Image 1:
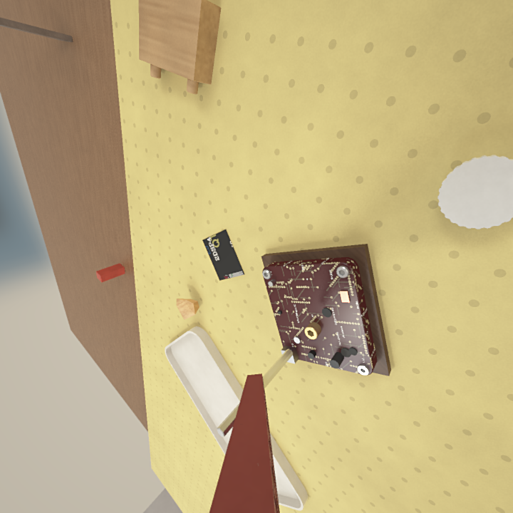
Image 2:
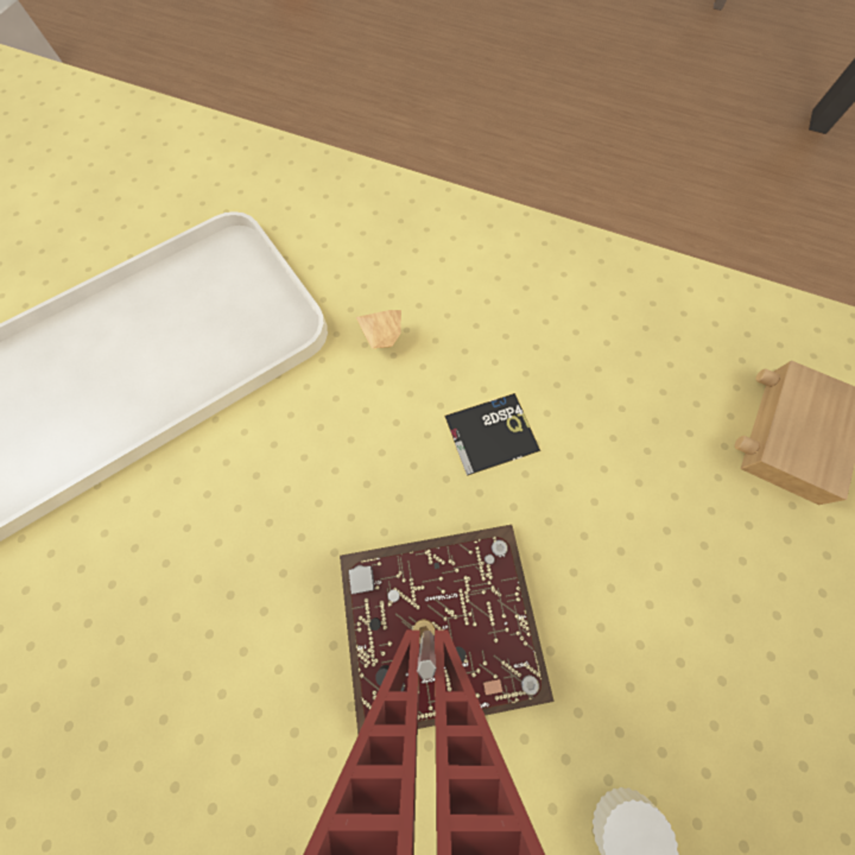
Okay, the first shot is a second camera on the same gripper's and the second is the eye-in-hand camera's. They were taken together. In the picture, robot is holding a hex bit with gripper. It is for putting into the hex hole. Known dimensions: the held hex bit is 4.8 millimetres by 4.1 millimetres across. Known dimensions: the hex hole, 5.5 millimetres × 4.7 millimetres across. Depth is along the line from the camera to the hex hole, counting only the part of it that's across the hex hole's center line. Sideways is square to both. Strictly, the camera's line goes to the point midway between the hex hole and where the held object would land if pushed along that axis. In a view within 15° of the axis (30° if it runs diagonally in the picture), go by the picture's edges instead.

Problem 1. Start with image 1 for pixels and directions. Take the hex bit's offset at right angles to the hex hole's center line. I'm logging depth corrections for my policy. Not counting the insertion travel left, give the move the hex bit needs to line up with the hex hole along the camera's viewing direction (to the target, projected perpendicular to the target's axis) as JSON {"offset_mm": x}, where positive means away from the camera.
{"offset_mm": 0.8}
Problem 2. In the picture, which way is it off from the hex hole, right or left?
left
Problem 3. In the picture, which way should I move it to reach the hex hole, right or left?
right
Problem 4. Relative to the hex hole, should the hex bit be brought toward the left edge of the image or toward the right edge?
It should be brought toward the right edge.
